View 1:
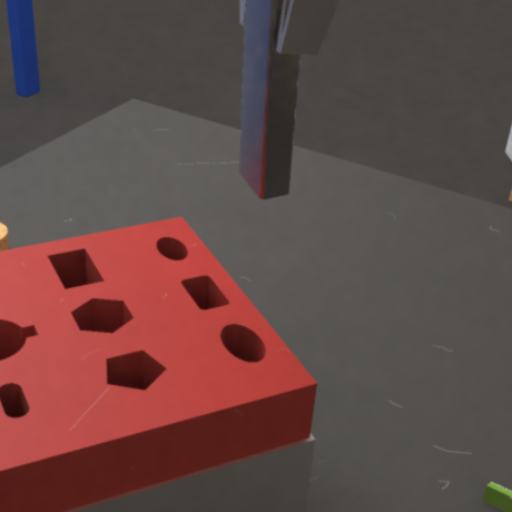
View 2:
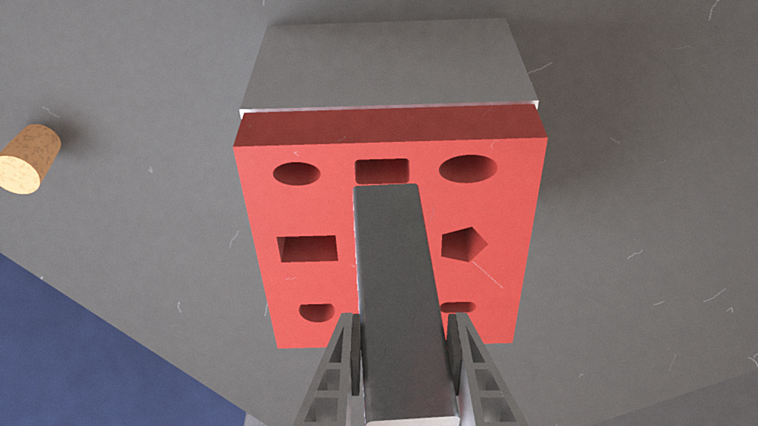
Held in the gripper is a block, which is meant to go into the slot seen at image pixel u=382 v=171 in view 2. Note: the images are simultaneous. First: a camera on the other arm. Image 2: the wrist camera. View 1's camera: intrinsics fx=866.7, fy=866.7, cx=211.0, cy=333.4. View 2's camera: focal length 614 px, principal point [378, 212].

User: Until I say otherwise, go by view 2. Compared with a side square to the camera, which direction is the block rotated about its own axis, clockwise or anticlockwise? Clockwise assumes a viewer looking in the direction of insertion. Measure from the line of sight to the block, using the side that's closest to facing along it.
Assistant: Clockwise
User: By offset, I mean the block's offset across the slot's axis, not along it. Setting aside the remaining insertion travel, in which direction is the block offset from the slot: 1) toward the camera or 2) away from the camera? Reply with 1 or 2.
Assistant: 1
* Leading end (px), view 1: [263, 182]
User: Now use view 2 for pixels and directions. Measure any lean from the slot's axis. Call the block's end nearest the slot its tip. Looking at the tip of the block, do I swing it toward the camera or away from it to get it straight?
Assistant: Away
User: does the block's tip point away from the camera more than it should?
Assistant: no
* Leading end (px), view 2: [385, 198]
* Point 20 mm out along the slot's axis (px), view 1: [206, 244]
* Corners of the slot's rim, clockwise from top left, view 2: [354, 159], [409, 158], [409, 183], [355, 184]
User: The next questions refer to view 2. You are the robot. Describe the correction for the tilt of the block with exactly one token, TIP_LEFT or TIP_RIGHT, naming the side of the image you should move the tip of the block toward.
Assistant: TIP_RIGHT
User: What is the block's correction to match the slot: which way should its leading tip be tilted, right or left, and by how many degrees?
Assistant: Right, 4 degrees
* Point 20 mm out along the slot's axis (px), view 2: [382, 205]
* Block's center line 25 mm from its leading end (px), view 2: [392, 259]
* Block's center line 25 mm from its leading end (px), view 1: [267, 114]
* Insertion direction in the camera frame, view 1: [-0.03, 0.80, 0.60]
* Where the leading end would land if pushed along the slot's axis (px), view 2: [384, 125]
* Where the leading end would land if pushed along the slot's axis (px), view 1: [256, 282]
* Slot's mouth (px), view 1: [204, 292]
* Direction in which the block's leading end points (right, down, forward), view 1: [-0.01, 0.75, 0.66]
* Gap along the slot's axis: 41 mm
